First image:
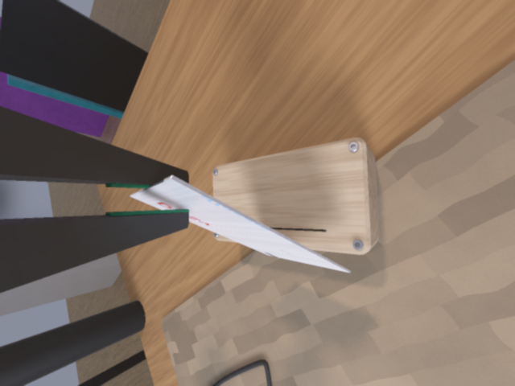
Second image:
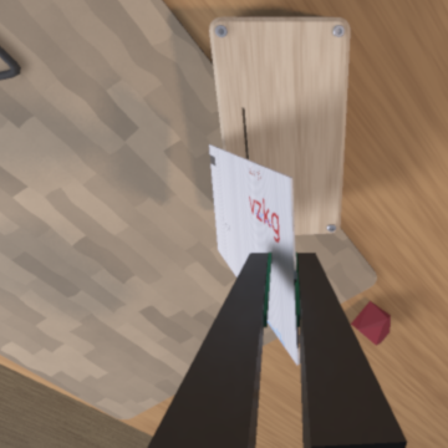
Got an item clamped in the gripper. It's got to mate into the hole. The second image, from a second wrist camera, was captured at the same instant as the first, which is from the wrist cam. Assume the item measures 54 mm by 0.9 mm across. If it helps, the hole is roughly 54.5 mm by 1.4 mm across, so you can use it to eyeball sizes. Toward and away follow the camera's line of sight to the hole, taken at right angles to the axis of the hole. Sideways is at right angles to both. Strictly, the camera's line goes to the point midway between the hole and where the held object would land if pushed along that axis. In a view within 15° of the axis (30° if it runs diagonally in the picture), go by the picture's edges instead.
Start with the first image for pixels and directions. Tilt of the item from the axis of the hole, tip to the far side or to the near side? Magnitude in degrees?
near side, 4°

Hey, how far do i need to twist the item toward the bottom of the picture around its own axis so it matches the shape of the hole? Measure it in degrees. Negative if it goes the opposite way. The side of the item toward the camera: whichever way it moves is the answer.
-3

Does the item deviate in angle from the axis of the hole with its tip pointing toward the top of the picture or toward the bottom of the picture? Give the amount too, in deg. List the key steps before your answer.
Tip at (302, 261)
50 mm back along its center line: (231, 229)
If it were straight, that would be at (243, 292)
The difference has a component of 64.0 px toward the top of the picture
At about 2.67 px/mm, that's 64.0 / 2.67 = 24.0 mm
Its rear end leans asin(24.0 / 50) = 29° that way, so its tip points toward the bottom of the picture
So: down, 29°

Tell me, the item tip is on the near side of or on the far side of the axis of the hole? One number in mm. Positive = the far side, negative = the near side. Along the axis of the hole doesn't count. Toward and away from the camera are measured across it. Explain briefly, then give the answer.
The first image: tip at (302, 261), hole at (283, 228)
The second image: tip at (214, 198), hole at (247, 160)
Let g be the gap along the axis, d the offset away from the first image's camera, and s the offset downward in the first image
s ≈ 21.2 mm
In the first image it looks -6.7 mm out along the axis: 0.49 g + 0.86 d - 0.14 s = -6.7
In the second image it looks 21.7 mm out along the axis: 0.42 g - 0.74 d + 0.53 s = 21.7
Solving: g = 8.6 mm, d = -9.2 mm
So: -9.2

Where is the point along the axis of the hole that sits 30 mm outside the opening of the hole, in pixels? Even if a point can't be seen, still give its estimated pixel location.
(254, 234)

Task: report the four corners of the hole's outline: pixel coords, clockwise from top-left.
(250, 226), (324, 229), (324, 231), (250, 228)

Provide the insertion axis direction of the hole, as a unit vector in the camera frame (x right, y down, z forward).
[0.59, 0.02, 0.81]

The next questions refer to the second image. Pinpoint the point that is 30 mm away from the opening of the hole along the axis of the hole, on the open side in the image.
(241, 190)

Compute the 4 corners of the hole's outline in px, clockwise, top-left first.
(241, 109), (244, 109), (252, 205), (250, 205)

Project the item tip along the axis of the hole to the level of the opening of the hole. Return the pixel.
(217, 190)

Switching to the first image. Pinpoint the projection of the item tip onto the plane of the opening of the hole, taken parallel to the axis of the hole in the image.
(308, 258)

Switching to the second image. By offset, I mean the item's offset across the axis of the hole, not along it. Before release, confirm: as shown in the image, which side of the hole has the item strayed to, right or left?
Left

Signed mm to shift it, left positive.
-10.3 mm
